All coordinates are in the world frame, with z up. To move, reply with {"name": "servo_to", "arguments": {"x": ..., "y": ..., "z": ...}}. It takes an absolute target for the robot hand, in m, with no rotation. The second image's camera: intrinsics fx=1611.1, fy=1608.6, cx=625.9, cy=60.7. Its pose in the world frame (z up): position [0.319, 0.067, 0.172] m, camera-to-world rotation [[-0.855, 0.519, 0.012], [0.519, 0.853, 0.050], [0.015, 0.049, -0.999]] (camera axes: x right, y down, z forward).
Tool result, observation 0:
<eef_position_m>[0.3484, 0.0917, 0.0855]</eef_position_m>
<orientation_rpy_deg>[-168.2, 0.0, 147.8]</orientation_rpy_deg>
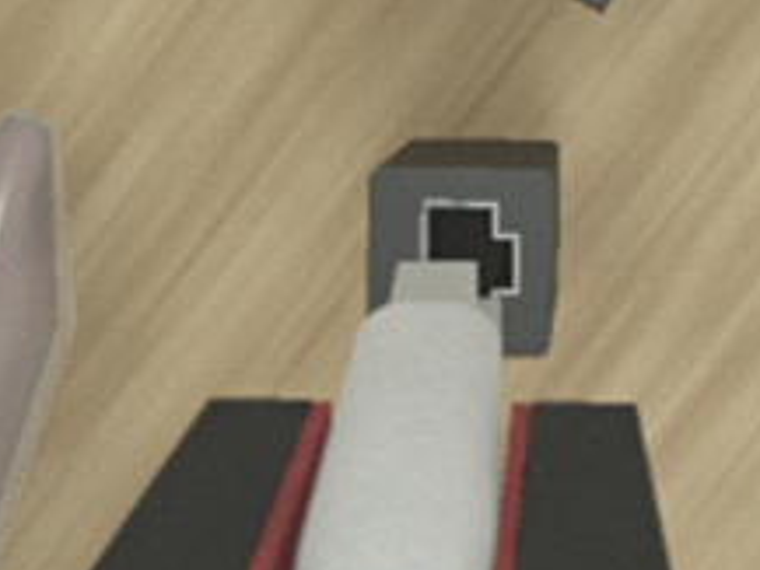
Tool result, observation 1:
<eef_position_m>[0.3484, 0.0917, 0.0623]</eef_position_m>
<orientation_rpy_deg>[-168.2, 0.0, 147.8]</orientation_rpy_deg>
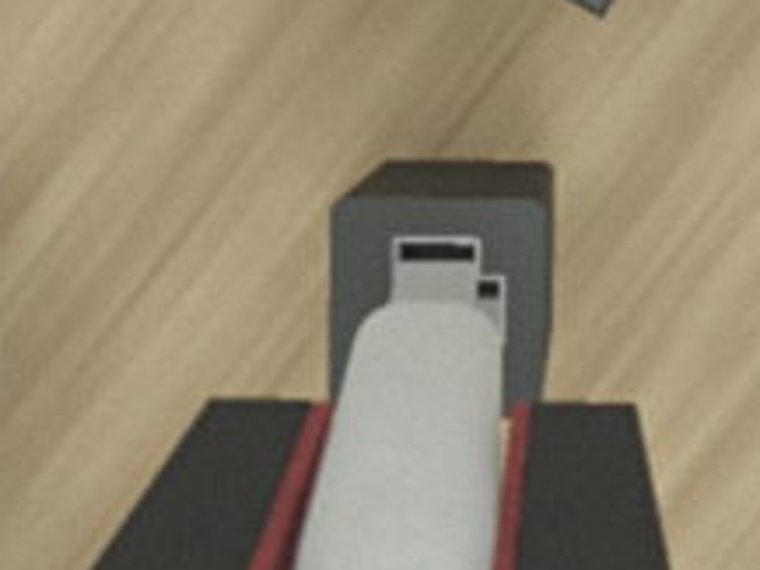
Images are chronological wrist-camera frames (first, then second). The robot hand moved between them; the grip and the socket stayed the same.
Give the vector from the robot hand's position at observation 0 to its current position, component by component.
[0.0000, 0.0000, -0.0232]
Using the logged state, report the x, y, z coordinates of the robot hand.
[0.3484, 0.0917, 0.0623]
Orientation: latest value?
[-168.2, 0.0, 147.8]
